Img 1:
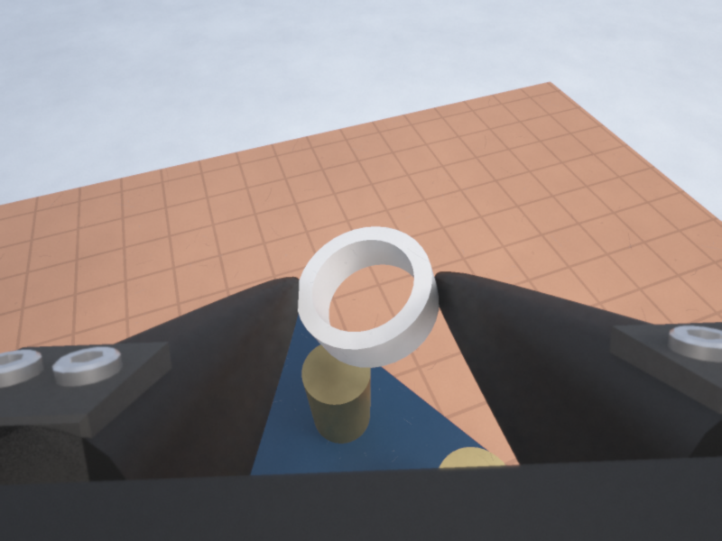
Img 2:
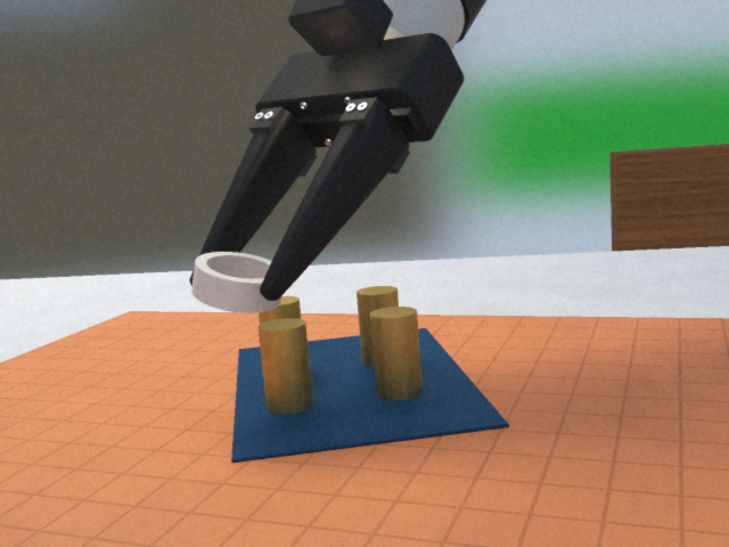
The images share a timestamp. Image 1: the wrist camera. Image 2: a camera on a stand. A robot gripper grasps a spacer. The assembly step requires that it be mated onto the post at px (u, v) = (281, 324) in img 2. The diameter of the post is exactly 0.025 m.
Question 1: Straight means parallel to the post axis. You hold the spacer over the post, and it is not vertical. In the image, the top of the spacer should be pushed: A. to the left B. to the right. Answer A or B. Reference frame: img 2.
A

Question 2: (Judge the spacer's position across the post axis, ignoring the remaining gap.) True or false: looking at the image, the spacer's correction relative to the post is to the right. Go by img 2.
True

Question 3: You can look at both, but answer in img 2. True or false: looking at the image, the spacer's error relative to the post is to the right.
False

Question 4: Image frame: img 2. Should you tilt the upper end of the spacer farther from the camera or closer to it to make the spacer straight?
farther

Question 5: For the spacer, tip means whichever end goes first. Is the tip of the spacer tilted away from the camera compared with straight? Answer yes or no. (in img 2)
yes
